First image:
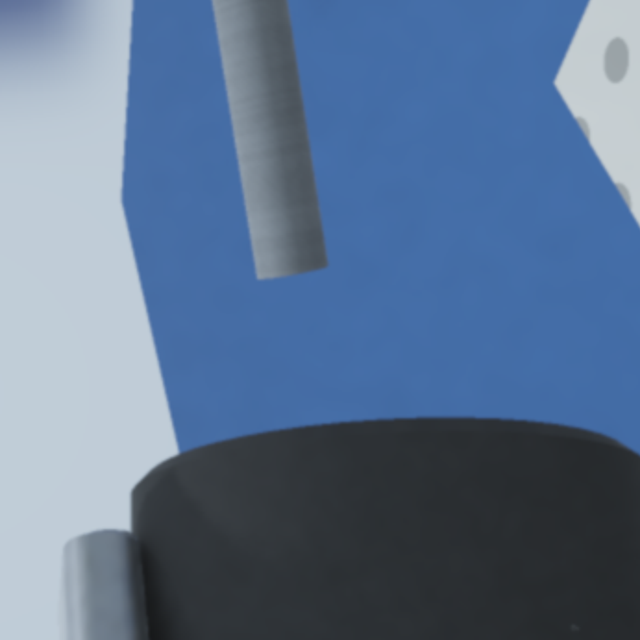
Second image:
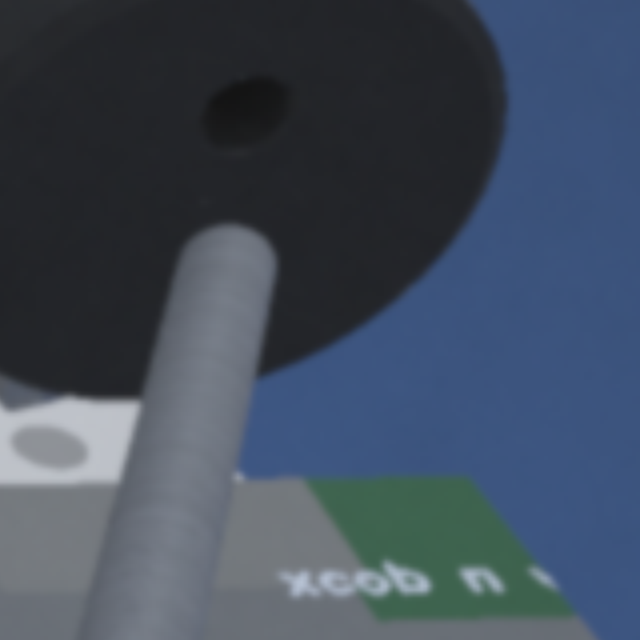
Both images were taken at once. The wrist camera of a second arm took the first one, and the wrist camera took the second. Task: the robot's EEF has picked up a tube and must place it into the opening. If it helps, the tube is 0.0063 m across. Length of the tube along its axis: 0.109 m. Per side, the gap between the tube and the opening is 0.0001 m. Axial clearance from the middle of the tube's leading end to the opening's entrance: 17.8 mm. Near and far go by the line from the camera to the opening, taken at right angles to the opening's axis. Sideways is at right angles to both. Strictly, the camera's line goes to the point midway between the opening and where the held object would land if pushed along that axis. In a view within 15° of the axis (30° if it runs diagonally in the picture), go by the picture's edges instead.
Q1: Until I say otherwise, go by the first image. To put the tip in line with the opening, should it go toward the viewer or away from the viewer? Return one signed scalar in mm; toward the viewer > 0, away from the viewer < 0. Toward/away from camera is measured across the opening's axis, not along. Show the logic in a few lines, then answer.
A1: The first image: tip at (292, 272), opening at (282, 476)
The second image: tip at (226, 267), opening at (246, 116)
Let g be the gap along the axis, d the offset away from the first image's camera, and s the offset to the right in the first image
s ≈ 2.1 mm
In the first image it looks 18.7 mm out along the axis: 0.98 g - 0.21 d = 18.7
In the second image it looks 8.9 mm out along the axis: 0.65 g + 0.6 d + 0.47 s = 8.9
Solving: g = 17.8 mm, d = -6.1 mm
Answer: -6.1
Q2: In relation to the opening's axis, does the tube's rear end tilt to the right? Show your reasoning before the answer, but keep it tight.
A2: Tip at (292, 272)
20 mm back along its center line: (258, 52)
If it were straight, that would be at (278, 81)
The difference has a component of 18.9 px to the left
At about 11.23 px/mm, that's 18.9 / 11.23 = 1.7 mm
Its rear end leans asin(1.7 / 20) = 5° that way, so its tip points to the right
Answer: no
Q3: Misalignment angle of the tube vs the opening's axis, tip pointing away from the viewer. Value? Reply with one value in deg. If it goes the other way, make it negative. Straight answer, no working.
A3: 27
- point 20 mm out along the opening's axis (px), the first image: (269, 277)
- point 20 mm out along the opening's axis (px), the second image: (331, 282)
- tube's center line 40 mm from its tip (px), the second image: (163, 538)
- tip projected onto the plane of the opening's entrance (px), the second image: (157, 121)
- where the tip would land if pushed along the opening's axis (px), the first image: (306, 460)
